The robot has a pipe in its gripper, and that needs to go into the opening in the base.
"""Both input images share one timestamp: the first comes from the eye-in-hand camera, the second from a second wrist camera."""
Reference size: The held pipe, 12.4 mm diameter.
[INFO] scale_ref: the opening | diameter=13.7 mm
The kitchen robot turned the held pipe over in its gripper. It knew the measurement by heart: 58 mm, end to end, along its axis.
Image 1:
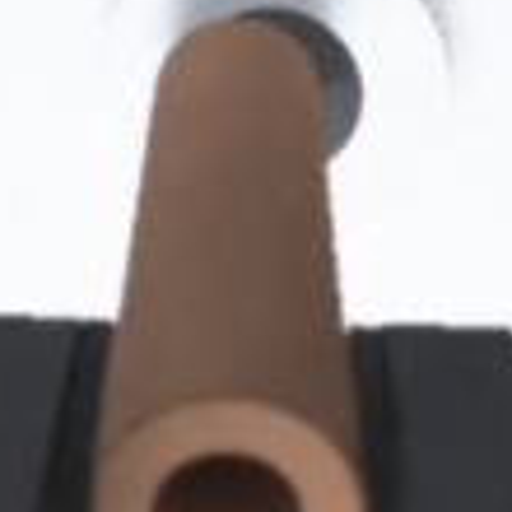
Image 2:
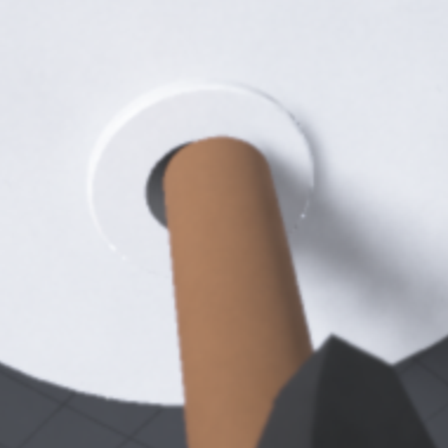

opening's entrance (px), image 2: x=202, y=189
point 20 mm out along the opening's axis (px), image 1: x=249, y=191
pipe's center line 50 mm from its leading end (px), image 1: x=228, y=433

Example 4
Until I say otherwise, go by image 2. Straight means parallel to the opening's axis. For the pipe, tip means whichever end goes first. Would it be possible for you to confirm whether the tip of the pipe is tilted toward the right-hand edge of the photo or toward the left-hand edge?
It is tilted toward the right-hand edge.

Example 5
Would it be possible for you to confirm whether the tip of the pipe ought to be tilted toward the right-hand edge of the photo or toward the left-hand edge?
It ought to be tilted toward the left-hand edge.
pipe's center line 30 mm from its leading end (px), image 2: x=249, y=373
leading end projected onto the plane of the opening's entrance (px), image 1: x=238, y=90
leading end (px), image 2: x=217, y=181
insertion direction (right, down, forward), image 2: [-0.18, -0.68, 0.71]
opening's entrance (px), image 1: x=273, y=95
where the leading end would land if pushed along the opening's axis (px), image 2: x=215, y=173

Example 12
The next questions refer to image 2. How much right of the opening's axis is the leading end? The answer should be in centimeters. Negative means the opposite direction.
0.19

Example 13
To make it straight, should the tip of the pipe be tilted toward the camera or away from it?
The tip should be tilted 3° away from the camera.

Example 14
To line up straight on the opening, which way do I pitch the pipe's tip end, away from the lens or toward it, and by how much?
Away from the lens, 3°
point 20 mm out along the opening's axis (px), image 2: x=229, y=293
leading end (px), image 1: x=236, y=97
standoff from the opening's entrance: 0.18 cm

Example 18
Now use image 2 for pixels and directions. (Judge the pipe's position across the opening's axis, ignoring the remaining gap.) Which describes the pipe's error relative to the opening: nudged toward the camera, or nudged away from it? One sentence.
It's nudged toward the camera.

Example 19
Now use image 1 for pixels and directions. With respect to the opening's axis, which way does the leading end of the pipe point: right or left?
left
